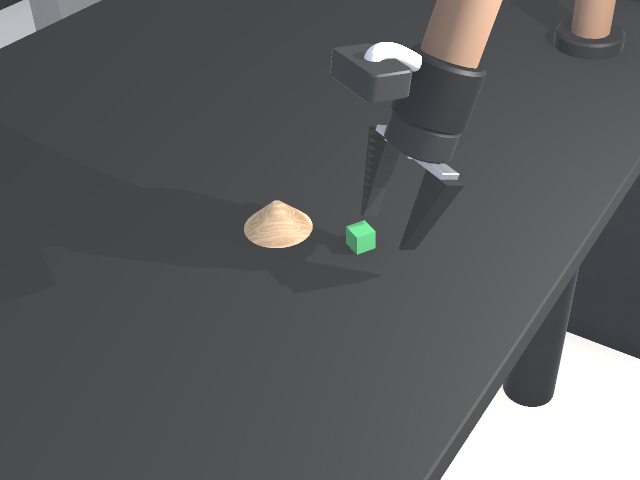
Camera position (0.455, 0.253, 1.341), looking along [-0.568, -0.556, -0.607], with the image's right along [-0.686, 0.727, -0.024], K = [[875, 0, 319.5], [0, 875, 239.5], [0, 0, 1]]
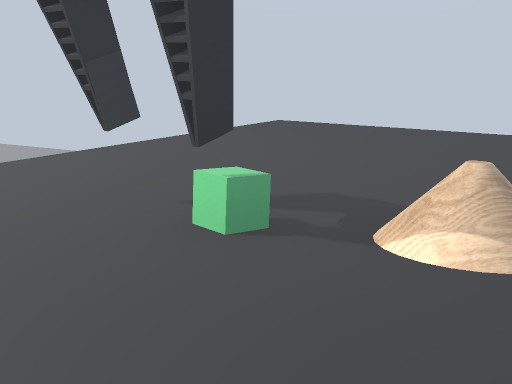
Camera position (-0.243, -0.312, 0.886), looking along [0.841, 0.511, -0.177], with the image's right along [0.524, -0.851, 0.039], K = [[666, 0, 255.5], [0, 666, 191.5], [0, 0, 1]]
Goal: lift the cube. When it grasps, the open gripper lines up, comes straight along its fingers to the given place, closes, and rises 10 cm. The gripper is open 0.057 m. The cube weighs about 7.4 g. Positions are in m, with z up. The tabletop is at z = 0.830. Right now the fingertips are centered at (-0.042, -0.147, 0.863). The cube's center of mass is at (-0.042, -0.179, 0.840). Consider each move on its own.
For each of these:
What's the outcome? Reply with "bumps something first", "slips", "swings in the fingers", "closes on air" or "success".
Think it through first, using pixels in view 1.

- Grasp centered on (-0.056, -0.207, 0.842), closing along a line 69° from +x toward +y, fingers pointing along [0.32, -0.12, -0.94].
Open fingertips: (336, 202) and (363, 233)
Their height above the table: 0.012 m
Way in: a finger hits the cube at (369, 225).
Answer: bumps something first

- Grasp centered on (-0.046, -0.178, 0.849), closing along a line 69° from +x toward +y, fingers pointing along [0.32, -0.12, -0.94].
Open fingertips: (351, 212) and (379, 244)
Their height above the table: 0.019 m
Way in: clear.
The fingers overlap it by 0.003 m from their tips.
Width at the pads: 0.019 m
Once gripped, the pads press on it head-on.
Weight: about 7.4 g
Center of mass: (360, 237)
The pads can hold that.
Answer: success
